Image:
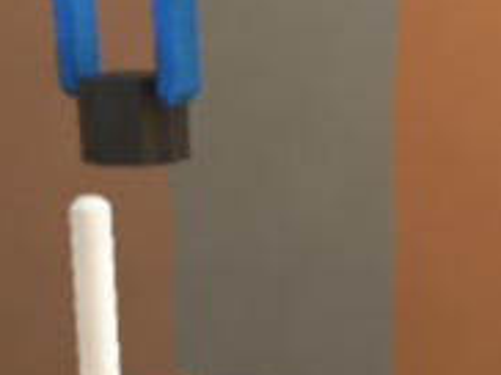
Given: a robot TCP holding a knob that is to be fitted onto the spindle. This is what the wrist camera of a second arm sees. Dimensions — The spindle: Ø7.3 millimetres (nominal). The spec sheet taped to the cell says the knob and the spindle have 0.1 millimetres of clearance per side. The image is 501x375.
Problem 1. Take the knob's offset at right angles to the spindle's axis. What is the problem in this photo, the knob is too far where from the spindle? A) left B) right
B
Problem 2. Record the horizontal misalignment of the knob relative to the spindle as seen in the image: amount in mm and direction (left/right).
9 mm right
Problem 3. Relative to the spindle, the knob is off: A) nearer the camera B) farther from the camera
B
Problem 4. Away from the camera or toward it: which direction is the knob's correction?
Toward the camera.
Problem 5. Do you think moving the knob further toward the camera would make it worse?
No
